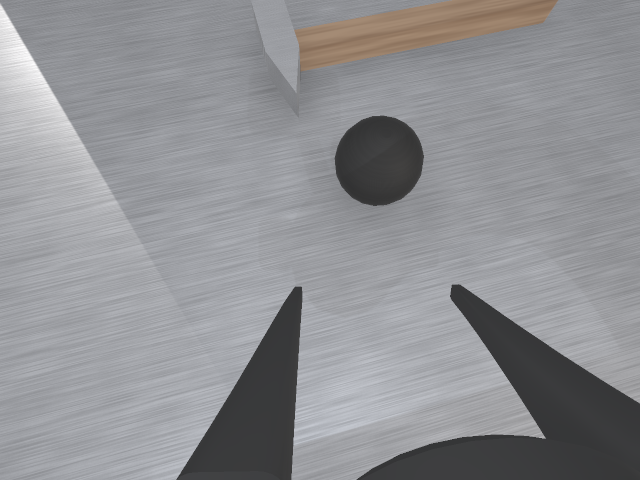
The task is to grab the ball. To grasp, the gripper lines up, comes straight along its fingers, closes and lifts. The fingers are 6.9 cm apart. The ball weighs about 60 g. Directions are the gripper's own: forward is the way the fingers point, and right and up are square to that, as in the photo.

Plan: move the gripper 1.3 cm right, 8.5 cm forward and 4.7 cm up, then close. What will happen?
It's held firmly, and lifts cleanly.

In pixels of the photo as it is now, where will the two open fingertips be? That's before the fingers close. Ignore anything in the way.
(325, 165) and (431, 164)

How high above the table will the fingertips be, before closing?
3.2 cm
